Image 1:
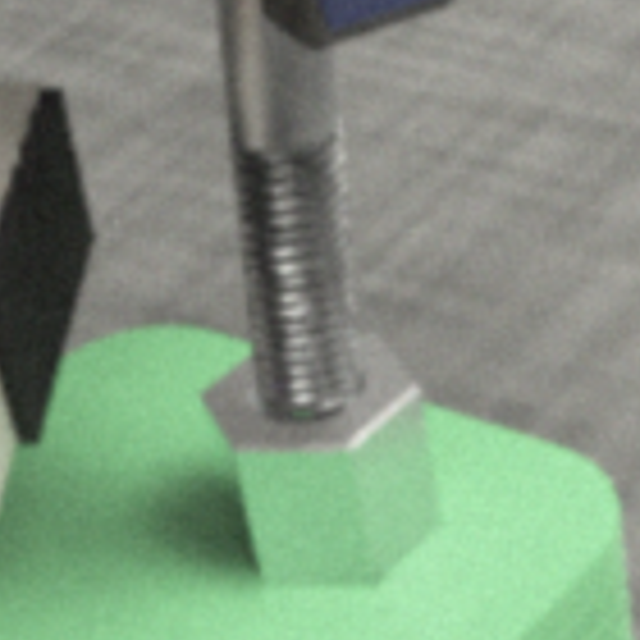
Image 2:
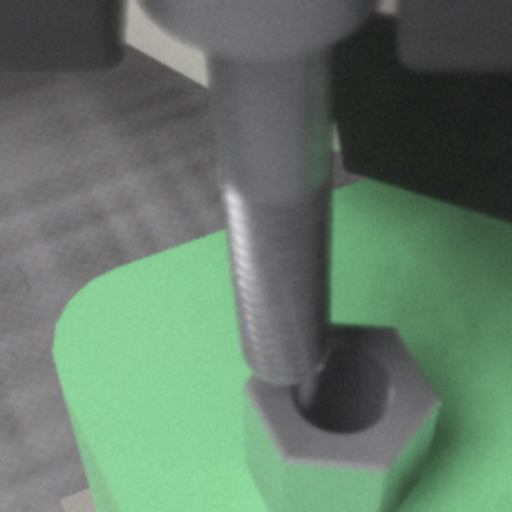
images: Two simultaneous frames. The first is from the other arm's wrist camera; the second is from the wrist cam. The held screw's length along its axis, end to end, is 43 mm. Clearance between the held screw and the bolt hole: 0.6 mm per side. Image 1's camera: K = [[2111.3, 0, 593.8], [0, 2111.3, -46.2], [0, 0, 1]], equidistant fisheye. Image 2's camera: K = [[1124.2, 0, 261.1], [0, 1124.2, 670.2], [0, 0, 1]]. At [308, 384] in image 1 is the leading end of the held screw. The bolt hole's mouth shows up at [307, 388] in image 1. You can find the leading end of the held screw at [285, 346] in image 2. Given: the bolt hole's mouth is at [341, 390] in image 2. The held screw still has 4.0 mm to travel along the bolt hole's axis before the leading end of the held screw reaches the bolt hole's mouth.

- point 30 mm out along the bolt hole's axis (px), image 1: [244, 40]
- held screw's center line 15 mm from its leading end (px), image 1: [291, 212]
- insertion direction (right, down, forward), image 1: [0.08, 0.91, 0.40]
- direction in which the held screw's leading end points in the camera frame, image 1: [0.01, 0.91, 0.41]
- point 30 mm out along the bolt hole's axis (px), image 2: [373, 114]
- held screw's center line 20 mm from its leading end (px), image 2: [276, 179]
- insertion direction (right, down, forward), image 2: [0.00, 0.36, 0.93]
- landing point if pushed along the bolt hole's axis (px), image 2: [284, 374]
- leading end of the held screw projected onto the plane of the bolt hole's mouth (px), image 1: [316, 427]
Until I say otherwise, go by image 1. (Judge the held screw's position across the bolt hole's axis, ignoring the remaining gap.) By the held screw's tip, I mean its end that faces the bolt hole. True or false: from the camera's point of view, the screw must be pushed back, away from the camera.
True
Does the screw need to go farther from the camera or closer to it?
Farther from the camera, by 5.4 mm.
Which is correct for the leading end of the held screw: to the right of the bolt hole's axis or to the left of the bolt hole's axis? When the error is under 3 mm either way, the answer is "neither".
neither
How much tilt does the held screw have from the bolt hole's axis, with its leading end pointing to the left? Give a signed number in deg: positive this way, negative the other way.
+4
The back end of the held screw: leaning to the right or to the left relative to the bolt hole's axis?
right
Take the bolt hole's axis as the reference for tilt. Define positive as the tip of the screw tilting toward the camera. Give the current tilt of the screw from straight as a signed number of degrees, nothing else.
-2
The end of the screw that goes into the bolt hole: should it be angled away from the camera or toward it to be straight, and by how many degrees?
Toward the camera, 2°
